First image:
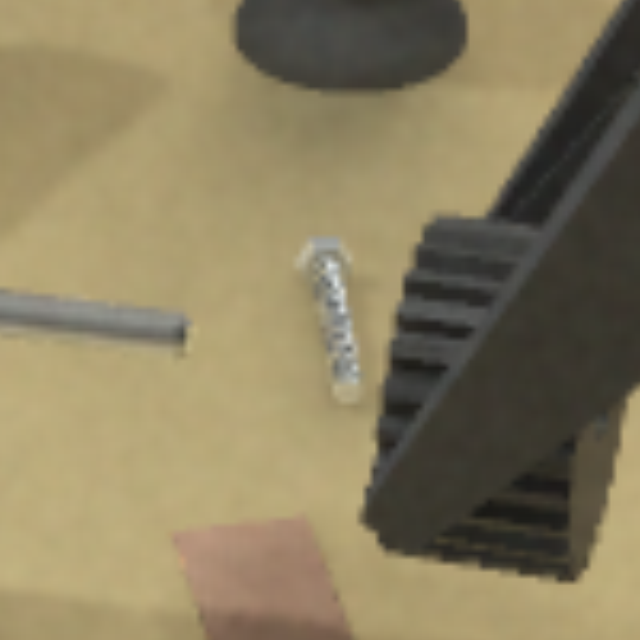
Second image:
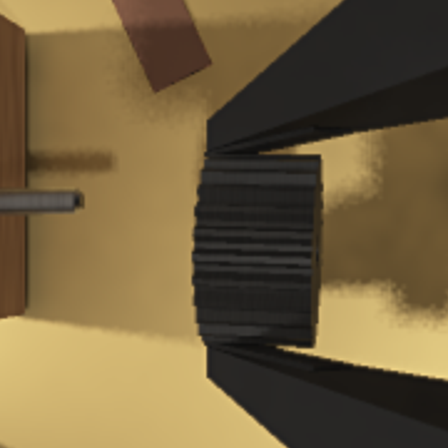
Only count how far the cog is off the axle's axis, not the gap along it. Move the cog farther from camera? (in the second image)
Yes
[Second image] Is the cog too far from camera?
No
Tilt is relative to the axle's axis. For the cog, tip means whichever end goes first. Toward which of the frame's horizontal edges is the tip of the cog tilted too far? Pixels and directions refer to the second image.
Toward the top edge
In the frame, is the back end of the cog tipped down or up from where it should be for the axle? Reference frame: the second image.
down
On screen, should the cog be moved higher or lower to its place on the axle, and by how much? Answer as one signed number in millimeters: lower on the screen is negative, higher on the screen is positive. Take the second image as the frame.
+8.9 mm
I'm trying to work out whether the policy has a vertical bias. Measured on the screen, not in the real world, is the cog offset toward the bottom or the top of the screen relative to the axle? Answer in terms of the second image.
Bottom
